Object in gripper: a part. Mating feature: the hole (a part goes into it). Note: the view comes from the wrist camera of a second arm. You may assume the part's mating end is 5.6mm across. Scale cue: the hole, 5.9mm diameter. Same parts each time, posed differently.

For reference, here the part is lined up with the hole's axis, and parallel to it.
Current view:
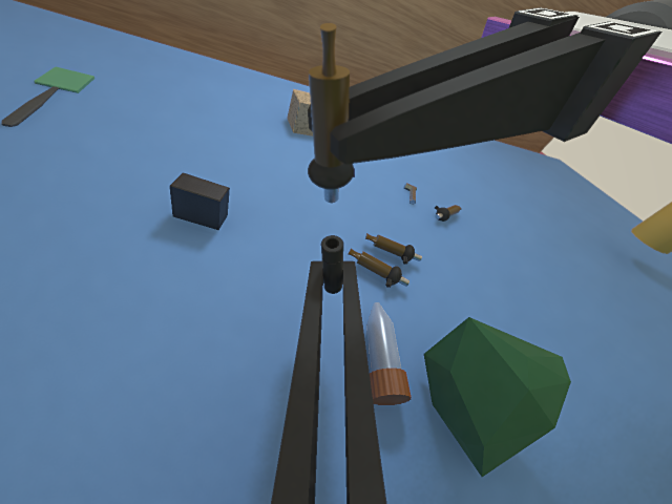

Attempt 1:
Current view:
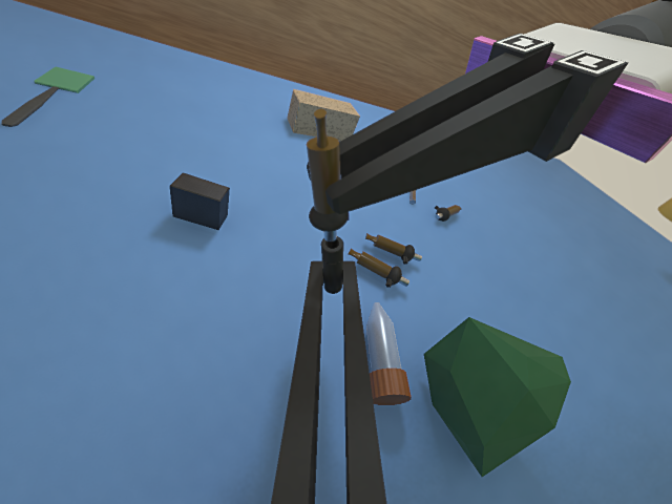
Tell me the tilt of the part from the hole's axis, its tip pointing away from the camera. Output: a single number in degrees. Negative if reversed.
-5.0
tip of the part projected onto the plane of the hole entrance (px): [330, 245]
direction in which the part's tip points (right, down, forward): [0.04, 0.71, 0.70]
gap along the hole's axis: 5.5 mm

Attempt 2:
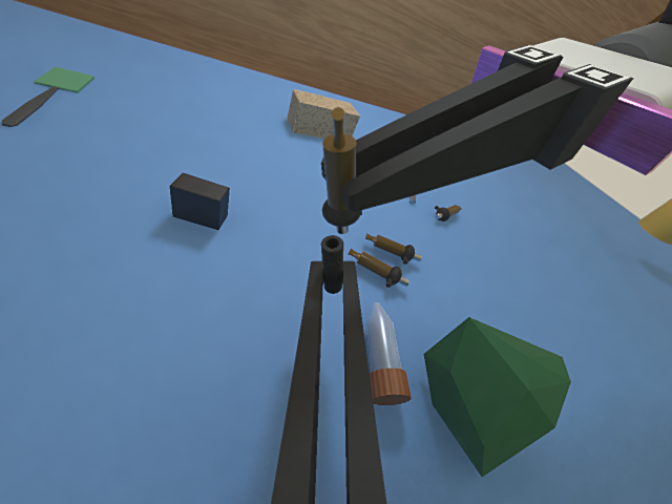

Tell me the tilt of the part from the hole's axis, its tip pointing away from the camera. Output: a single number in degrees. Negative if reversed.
+2.4
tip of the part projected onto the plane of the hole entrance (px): [342, 239]
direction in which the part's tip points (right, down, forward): [0.04, 0.62, 0.78]
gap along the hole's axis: 6.8 mm

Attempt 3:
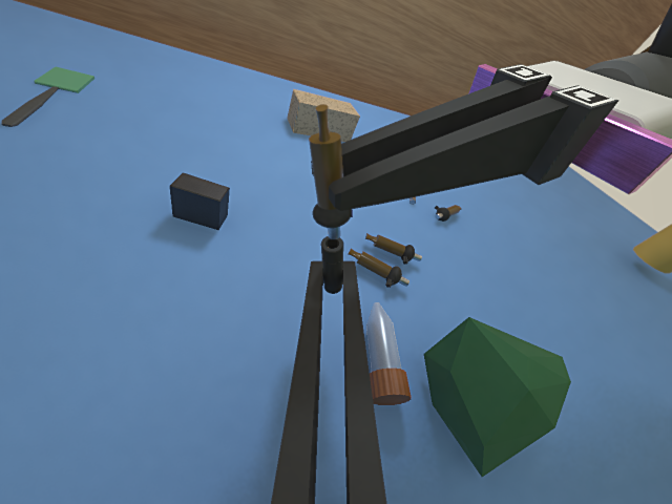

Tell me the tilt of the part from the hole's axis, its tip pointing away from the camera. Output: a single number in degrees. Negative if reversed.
-8.4
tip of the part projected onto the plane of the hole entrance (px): [334, 244]
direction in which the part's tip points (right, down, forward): [0.07, 0.75, 0.65]
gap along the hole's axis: 6.0 mm

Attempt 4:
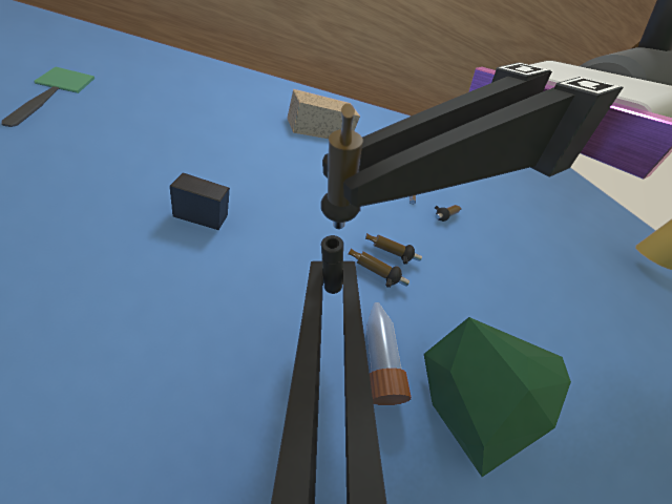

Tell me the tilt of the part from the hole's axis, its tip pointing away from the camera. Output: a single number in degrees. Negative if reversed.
+5.0
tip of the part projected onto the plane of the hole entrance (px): [338, 236]
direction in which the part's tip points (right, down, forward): [-0.04, 0.58, 0.81]
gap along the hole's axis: 8.0 mm

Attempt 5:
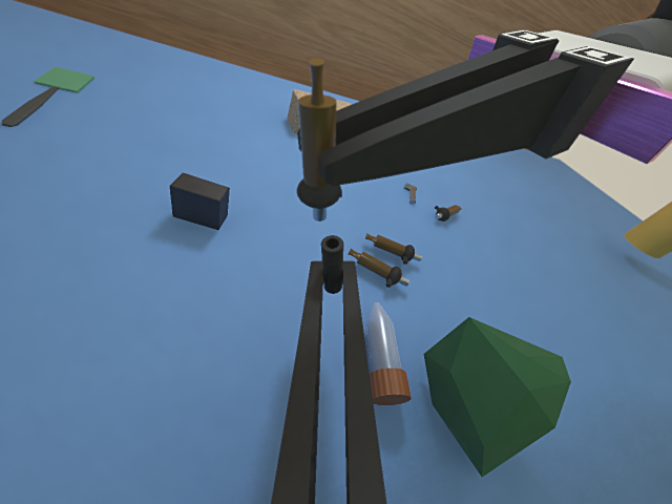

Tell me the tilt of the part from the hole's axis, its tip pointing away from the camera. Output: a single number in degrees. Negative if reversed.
-3.6
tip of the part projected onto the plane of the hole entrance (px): [321, 248]
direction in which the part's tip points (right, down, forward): [-0.03, 0.70, 0.71]
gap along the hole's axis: 19.8 mm

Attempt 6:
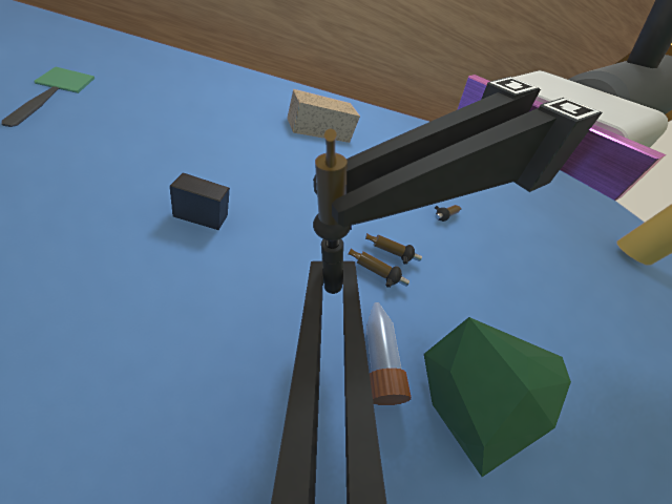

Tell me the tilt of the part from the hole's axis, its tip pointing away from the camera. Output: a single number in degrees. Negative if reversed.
0.0
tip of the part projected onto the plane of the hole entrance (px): [332, 243]
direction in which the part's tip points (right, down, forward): [0.00, 0.65, 0.76]
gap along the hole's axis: 0.1 mm

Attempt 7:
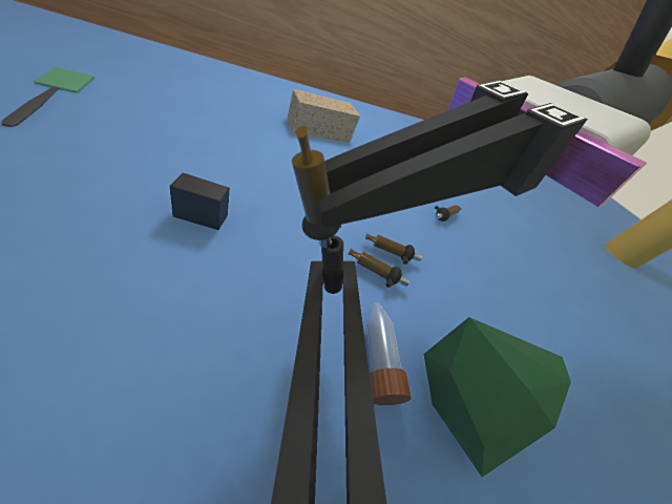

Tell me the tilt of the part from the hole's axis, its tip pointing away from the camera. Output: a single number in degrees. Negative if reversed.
-0.9
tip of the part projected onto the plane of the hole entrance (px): [325, 245]
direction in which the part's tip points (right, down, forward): [0.10, 0.66, 0.75]
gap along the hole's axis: 2.0 mm
